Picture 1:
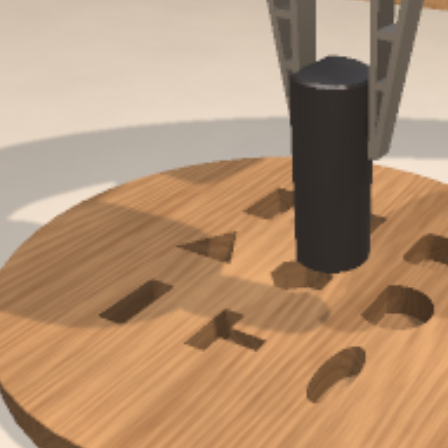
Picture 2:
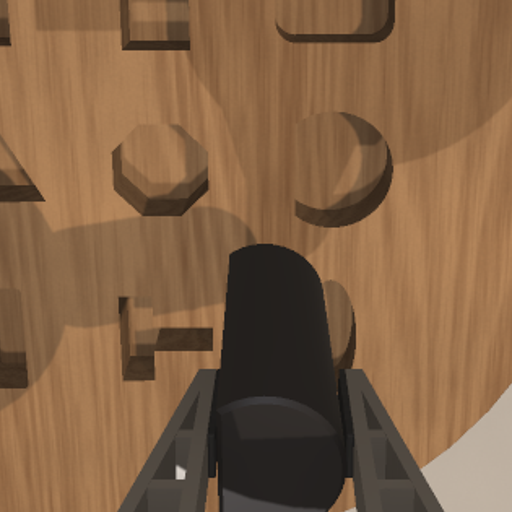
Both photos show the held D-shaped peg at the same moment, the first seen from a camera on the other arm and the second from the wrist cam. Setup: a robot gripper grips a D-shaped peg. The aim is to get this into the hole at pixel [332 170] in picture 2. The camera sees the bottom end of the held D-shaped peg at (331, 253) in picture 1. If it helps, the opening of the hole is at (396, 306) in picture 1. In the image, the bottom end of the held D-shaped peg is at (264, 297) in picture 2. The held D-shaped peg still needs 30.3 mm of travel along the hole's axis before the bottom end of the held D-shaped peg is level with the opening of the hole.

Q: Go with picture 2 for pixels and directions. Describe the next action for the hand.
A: Move the D-shaped peg 18.4 mm to the right and 19.7 mm toward the viewer. Then guide it straight in.
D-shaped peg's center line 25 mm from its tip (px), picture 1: (331, 190)
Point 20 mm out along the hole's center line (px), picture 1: (398, 263)
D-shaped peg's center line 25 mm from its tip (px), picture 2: (264, 350)
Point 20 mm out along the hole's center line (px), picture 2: (337, 195)
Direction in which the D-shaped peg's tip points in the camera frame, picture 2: [-0.02, -0.31, 0.95]
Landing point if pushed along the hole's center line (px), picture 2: (265, 249)
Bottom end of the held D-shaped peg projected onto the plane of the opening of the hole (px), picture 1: (331, 321)
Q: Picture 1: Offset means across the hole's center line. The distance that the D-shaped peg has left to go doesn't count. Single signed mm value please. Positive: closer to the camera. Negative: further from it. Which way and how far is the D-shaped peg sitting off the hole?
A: 11.0
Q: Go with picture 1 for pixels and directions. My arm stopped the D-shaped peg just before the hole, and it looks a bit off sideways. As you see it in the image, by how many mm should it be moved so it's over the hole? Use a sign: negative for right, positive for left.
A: -24.6 mm
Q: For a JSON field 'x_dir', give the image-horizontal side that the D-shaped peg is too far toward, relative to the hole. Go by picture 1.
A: left
